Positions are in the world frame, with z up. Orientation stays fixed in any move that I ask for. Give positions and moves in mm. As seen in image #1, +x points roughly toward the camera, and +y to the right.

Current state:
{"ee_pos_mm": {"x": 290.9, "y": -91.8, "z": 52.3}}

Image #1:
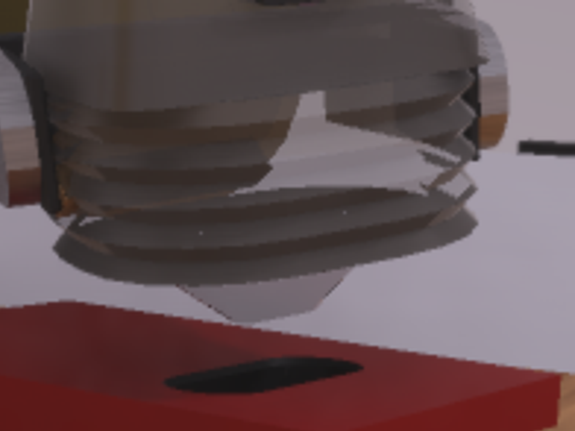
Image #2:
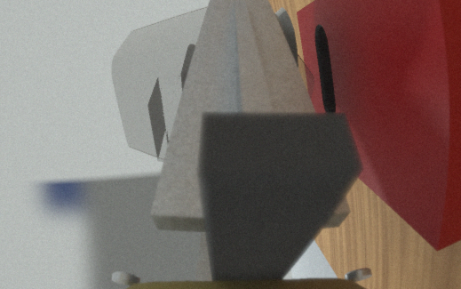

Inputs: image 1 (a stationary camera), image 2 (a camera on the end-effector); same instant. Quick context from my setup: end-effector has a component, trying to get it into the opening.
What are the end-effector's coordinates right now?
{"x": 290.9, "y": -91.8, "z": 52.3}
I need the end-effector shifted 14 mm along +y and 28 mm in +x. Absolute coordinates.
{"x": 318.9, "y": -77.8, "z": 52.3}
